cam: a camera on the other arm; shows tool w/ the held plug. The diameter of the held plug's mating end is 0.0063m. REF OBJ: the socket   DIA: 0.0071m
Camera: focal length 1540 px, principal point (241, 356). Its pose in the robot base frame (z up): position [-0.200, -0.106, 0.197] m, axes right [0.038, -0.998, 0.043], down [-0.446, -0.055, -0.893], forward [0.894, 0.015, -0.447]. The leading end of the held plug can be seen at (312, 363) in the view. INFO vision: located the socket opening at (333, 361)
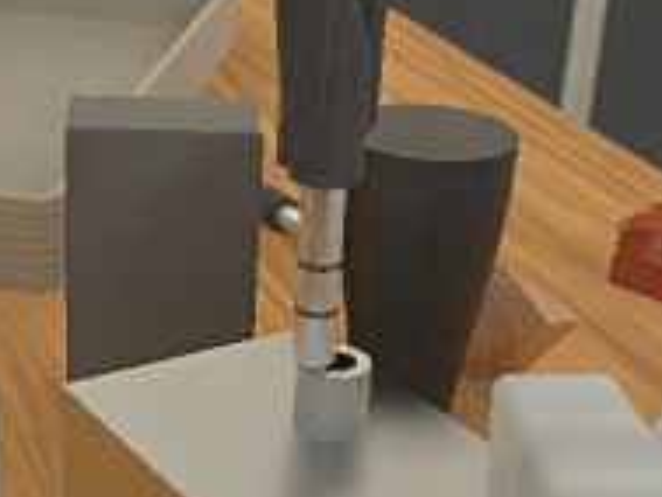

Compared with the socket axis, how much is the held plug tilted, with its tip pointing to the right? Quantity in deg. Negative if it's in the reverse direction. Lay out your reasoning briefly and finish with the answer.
Tip at (312, 363)
20 mm back along its center line: (320, 240)
If it were straight, that would be at (321, 238)
The difference has a component of 1.2 px to the left
At about 6.98 px/mm, that's 1.2 / 6.98 = 0.2 mm
Its top leans asin(0.2 / 20) = 1° that way, so its tip points to the right
Answer: +1
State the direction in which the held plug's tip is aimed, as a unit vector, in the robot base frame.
[0.03, -0.01, -1.00]
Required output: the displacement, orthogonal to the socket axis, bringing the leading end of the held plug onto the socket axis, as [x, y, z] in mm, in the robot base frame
[1.5, -3.2, 0.0]
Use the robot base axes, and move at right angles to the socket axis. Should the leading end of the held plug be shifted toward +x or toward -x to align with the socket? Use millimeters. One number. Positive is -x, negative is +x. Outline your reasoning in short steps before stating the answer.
Move to the right ≈ 3.1 mm, along [-0.04, -1.00, 0.00]
Move away from the viewer ≈ 1.6 mm, along [1.00, -0.04, 0.00]
x: 3.1 × -0.04 + 1.6 × 1.0 = 1.5 mm
Answer: -1.5
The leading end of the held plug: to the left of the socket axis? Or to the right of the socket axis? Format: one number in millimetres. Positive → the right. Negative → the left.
-3.1
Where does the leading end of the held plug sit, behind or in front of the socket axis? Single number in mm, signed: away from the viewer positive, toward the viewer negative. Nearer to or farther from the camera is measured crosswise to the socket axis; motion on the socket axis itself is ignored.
-1.6
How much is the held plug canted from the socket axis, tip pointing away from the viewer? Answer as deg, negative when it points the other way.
+2
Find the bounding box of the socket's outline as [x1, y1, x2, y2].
[310, 350, 357, 371]
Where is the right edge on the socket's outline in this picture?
(357, 362)
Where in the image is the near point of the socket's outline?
(333, 371)
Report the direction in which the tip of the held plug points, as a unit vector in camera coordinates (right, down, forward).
[-0.03, 0.88, 0.48]
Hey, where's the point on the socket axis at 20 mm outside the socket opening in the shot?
(343, 237)
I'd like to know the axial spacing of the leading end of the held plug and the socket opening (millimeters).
0.2 mm
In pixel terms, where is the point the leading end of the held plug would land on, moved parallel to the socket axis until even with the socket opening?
(312, 364)
